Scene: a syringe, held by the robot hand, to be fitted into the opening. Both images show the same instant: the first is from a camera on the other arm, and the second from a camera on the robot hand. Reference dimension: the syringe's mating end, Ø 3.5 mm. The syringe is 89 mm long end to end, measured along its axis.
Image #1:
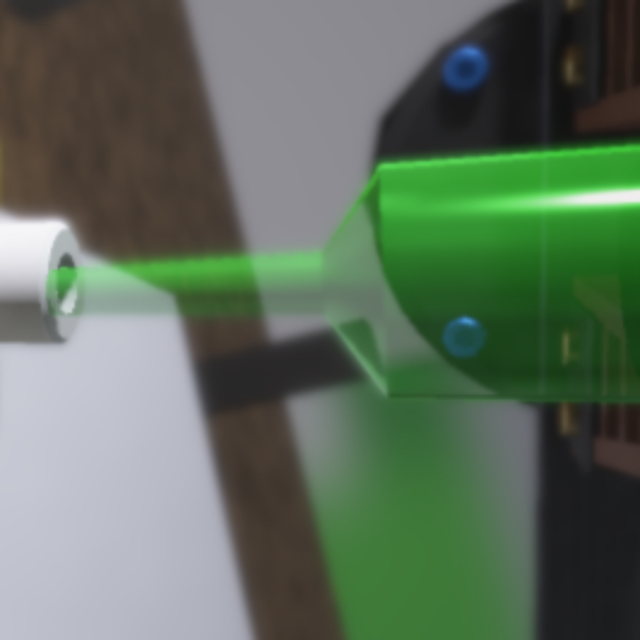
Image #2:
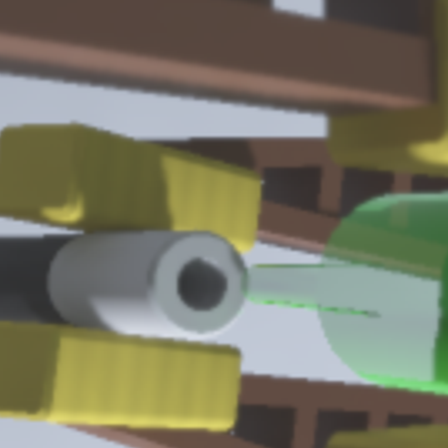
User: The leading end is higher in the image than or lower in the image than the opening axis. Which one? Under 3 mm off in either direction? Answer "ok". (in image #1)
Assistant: ok

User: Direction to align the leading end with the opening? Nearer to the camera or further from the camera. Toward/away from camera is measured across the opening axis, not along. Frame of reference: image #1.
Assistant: further

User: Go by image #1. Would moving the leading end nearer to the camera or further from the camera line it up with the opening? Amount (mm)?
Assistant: 4 mm further

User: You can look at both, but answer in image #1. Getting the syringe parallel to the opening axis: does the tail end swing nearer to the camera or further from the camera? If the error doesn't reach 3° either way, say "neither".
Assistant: neither

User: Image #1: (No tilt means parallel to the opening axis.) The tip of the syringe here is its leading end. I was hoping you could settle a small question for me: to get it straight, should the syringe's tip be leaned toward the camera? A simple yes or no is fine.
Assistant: No

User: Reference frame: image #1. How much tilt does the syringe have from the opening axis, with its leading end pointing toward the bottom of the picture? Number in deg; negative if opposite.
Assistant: 1
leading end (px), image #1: [53, 293]
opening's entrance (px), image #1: [67, 283]
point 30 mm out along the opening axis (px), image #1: [614, 274]
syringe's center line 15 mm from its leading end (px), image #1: [316, 284]
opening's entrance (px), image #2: [202, 284]
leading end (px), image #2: [258, 283]
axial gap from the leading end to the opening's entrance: 1 mm
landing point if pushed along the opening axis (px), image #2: [254, 283]
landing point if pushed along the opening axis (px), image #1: [44, 293]

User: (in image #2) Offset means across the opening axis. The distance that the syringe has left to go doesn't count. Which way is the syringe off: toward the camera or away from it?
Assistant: Away from the camera, 4 mm.

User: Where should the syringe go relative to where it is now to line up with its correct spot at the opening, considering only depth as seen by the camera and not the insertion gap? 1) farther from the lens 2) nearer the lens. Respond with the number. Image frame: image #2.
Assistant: 2

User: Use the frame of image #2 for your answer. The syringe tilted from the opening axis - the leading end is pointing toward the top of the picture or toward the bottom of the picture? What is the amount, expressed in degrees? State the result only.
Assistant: 1° up
